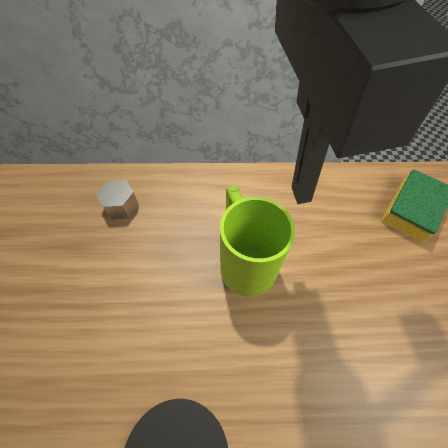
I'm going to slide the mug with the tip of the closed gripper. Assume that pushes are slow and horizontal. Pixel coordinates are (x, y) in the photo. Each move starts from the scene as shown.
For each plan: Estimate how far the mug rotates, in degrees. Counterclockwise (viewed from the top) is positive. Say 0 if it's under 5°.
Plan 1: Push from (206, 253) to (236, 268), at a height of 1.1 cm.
29
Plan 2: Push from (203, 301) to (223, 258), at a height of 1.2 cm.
-20
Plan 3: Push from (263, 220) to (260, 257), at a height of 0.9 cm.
-19
